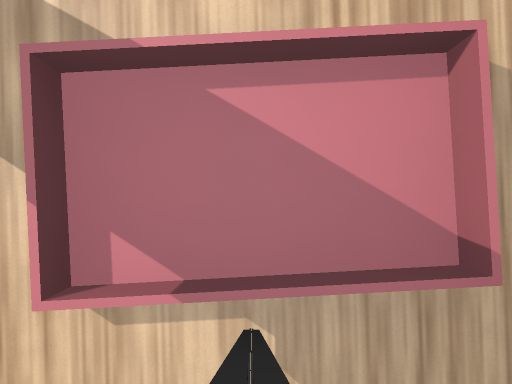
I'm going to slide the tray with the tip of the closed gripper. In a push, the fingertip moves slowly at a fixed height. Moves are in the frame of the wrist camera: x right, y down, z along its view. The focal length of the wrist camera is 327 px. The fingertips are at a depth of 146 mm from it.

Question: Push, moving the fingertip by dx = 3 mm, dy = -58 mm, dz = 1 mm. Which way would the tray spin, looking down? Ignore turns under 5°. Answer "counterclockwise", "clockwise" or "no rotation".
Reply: no rotation

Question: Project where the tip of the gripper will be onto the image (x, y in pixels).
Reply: [258, 212]

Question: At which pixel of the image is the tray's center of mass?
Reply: [259, 168]

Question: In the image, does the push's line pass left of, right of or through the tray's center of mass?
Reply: Through it

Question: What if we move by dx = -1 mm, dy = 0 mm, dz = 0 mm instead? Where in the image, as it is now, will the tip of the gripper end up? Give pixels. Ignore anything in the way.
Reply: [248, 343]

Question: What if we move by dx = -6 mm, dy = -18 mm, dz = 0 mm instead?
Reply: [237, 303]

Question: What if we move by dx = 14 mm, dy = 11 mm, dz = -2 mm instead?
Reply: [281, 370]
